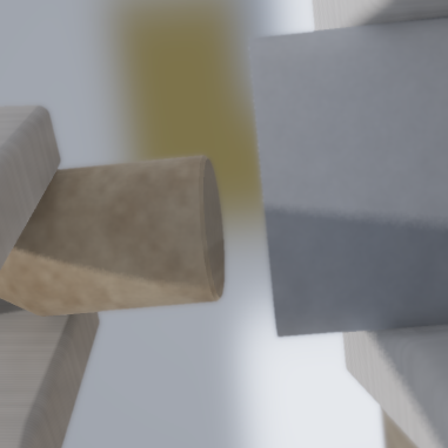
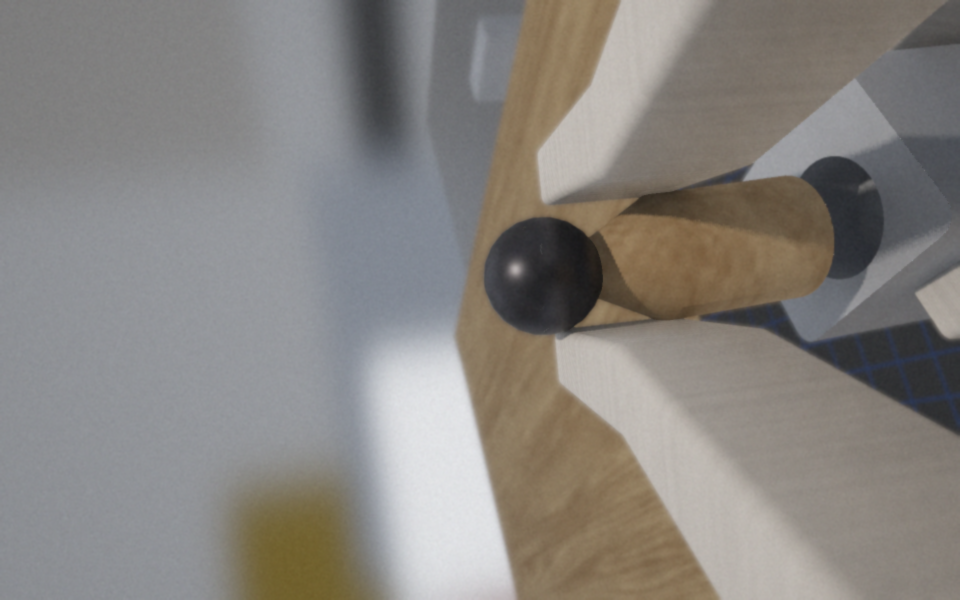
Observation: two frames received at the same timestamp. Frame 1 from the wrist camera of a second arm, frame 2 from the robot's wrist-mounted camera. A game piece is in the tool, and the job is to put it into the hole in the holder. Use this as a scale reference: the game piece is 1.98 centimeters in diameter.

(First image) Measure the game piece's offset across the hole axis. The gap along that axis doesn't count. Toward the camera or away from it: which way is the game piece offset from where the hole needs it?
Away

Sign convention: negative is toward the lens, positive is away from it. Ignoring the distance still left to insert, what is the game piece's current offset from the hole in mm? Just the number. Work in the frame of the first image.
1.3

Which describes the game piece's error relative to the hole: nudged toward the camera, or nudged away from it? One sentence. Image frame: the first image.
It's nudged away from the camera.

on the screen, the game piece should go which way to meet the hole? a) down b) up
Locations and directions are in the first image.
b

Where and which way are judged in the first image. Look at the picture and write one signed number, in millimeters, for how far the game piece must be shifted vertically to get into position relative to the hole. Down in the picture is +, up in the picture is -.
-1.3 mm

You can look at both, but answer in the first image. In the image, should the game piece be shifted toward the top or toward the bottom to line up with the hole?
Toward the top
